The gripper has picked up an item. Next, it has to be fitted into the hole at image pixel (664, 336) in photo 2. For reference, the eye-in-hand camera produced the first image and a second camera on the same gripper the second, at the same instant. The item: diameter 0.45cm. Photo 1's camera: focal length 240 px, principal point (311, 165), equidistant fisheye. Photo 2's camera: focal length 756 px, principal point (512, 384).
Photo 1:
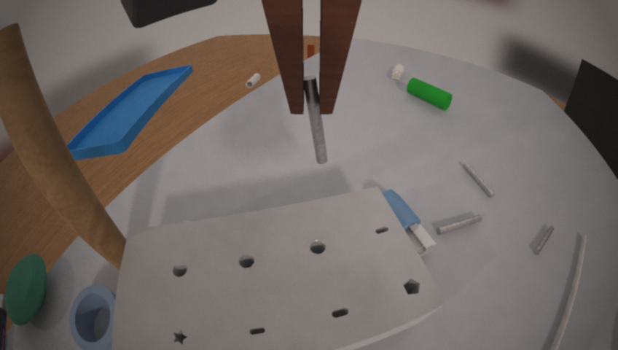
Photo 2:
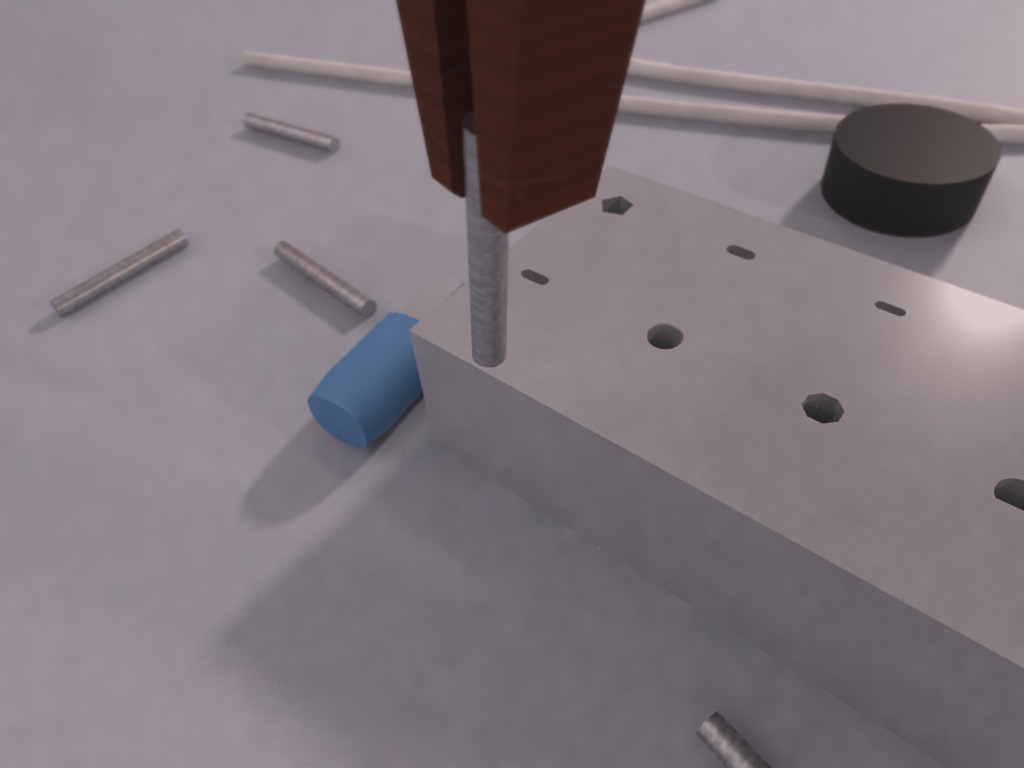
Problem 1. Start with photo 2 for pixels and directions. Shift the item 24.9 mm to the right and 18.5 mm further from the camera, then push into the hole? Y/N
No. Tilt the item's top 5° to the left and 6° further from the camera, pivoting on its bottom. Then make that move, and guide it straight in.
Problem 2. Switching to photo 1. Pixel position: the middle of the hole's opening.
(317, 247)
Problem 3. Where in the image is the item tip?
(322, 160)
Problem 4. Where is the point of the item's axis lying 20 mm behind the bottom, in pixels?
(315, 117)
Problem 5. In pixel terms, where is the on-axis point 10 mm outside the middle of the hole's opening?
(318, 231)
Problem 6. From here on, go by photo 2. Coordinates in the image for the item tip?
(489, 353)
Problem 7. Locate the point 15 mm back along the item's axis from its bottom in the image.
(488, 272)
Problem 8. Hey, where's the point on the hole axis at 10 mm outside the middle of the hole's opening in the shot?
(670, 287)
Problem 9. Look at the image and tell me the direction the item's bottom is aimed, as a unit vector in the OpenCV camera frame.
[-0.02, 0.58, 0.81]
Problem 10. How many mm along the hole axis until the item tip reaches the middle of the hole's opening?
14.7 mm
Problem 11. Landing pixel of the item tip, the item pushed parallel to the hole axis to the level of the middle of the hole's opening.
(498, 425)
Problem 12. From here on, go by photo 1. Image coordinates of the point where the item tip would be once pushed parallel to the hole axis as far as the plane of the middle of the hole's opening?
(321, 186)
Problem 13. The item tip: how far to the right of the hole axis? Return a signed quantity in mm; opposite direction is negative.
0.4
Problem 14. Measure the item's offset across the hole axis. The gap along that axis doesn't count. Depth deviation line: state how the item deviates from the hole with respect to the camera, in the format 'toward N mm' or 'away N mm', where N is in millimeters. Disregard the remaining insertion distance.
away 31.0 mm
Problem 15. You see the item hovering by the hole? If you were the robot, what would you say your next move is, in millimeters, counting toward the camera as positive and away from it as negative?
+31.0 mm
